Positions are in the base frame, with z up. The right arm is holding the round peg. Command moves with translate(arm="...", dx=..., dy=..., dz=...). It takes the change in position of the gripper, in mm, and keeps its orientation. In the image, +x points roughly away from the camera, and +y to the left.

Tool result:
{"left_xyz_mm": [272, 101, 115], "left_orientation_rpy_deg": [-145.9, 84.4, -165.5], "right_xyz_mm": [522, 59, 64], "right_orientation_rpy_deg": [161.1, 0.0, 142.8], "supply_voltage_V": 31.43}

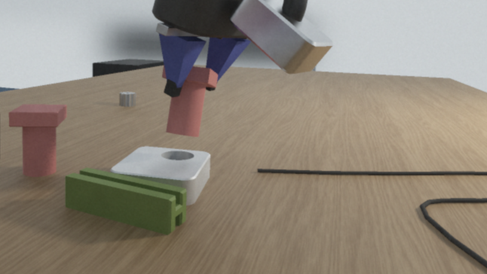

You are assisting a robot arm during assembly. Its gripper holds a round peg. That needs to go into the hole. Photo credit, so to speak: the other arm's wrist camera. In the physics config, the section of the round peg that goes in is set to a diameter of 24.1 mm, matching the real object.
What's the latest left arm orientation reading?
[-145.9, 84.4, -165.5]

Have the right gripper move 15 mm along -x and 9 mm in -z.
translate(arm="right", dx=-15, dy=0, dz=-9)
